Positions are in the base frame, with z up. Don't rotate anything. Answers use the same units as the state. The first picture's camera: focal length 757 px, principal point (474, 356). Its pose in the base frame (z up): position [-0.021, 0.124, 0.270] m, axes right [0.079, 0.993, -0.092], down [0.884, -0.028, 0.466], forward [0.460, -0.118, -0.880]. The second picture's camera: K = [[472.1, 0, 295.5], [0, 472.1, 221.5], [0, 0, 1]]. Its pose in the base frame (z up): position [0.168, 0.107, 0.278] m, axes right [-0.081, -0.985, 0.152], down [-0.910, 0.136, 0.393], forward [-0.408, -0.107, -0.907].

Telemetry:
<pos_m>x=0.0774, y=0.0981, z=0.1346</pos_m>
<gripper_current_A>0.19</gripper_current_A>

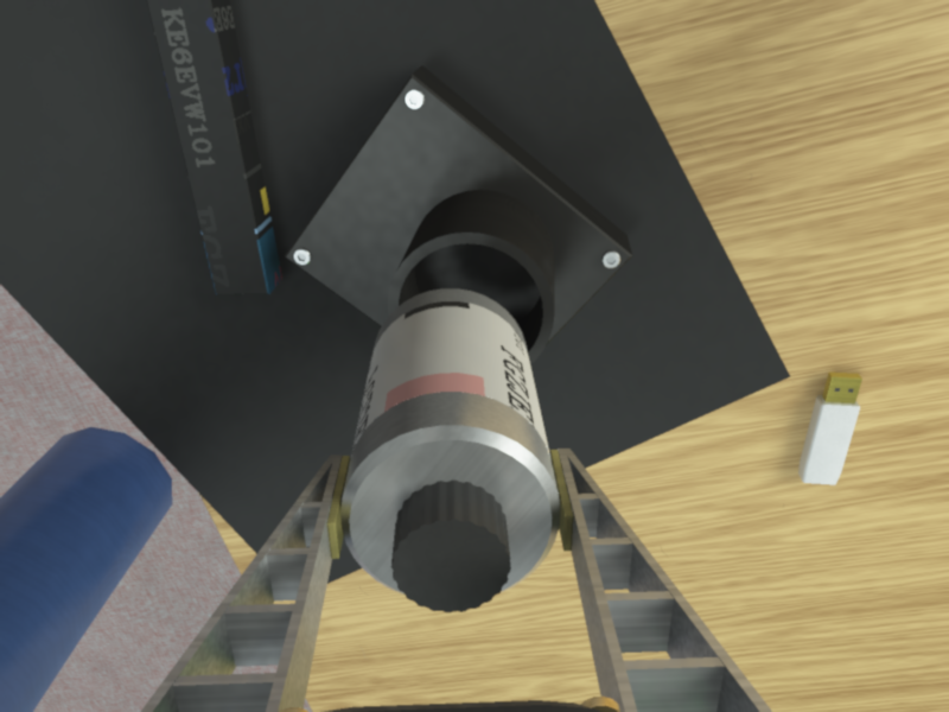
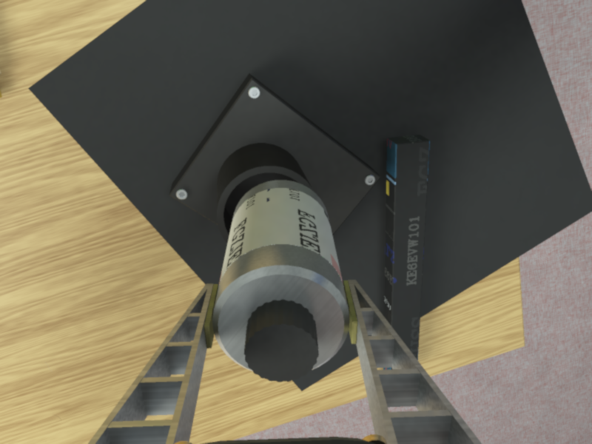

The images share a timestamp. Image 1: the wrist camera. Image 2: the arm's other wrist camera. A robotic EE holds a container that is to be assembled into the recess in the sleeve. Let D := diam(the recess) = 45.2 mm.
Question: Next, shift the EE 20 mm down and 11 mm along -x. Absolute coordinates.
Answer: x=0.0664, y=0.0981, z=0.1146

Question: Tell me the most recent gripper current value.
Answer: 0.19 A
